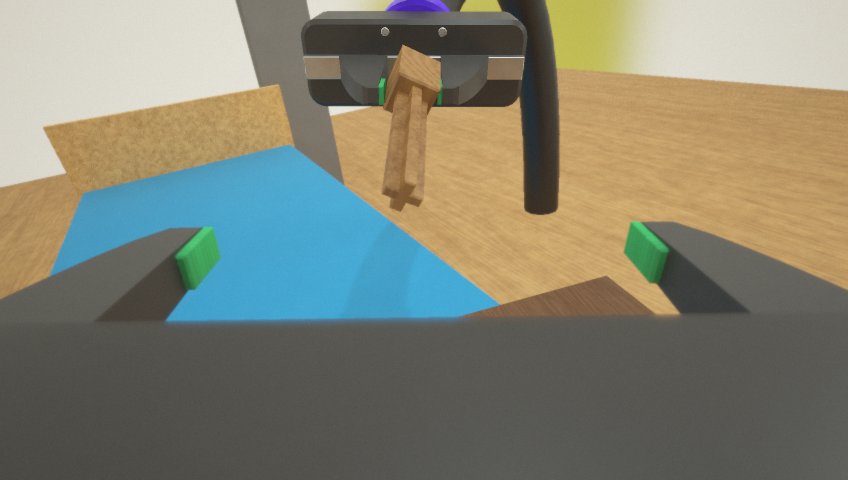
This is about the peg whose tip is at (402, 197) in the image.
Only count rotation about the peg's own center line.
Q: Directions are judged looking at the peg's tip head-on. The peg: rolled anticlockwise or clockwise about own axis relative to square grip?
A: Clockwise
